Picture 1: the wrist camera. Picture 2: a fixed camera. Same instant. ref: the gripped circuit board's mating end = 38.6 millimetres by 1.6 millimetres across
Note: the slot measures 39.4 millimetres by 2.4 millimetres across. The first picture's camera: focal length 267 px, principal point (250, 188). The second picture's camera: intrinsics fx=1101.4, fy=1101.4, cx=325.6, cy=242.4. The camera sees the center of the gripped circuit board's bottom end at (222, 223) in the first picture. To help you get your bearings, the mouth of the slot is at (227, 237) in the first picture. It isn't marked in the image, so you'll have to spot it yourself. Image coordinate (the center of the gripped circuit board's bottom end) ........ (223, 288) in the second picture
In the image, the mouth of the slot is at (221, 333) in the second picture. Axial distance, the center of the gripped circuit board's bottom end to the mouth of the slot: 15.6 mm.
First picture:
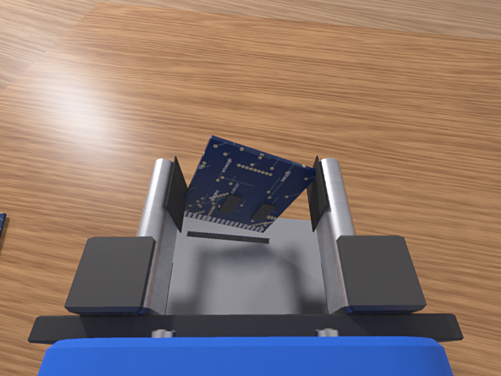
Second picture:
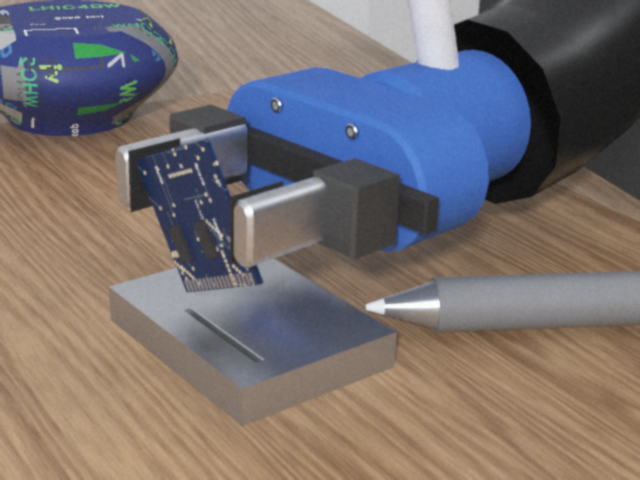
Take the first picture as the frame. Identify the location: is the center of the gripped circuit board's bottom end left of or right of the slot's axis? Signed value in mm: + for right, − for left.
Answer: -1.0
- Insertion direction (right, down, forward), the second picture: [-0.03, 0.91, 0.41]
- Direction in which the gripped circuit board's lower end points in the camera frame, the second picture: [0.34, 0.93, 0.17]
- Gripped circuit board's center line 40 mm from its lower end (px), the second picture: (173, 160)
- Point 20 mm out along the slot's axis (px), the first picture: (224, 218)
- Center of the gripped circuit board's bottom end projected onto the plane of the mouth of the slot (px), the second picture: (223, 334)
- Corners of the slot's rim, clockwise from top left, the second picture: (183, 309), (190, 307), (262, 359), (256, 361)
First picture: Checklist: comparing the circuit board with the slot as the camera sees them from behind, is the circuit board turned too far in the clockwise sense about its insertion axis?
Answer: No
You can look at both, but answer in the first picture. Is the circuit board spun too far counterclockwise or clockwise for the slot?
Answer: Counterclockwise
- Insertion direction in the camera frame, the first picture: [0.00, 0.54, 0.84]
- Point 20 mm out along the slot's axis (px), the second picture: (221, 273)
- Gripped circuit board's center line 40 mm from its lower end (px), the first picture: (265, 161)
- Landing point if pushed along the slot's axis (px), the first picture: (225, 237)
